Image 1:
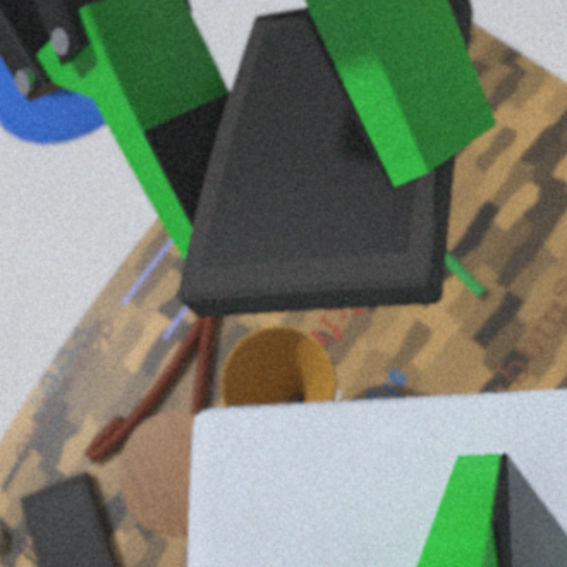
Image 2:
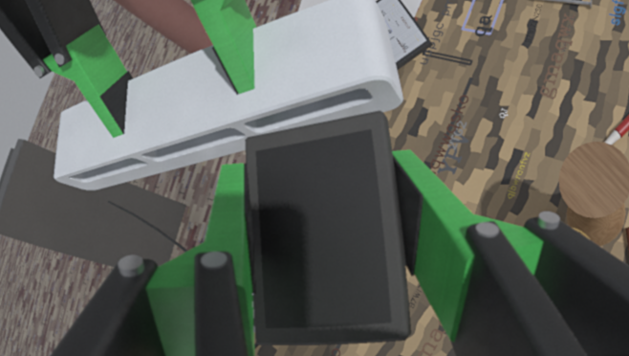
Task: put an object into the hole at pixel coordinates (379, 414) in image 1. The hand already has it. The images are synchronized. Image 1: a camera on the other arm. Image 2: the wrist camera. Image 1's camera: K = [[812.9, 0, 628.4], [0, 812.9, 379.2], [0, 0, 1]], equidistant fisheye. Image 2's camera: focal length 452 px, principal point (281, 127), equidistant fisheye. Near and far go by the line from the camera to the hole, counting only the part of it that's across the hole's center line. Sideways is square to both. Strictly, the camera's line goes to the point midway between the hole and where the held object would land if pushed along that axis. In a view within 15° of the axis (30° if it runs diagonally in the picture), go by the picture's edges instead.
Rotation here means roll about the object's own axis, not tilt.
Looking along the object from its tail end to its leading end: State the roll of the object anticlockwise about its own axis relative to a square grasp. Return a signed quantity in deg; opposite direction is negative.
25

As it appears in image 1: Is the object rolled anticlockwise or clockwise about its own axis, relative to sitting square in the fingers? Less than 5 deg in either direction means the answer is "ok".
clockwise

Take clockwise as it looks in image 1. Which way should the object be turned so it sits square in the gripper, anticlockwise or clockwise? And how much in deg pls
anticlockwise, 25 deg

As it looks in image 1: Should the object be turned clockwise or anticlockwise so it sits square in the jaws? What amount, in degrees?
anticlockwise, 25 deg
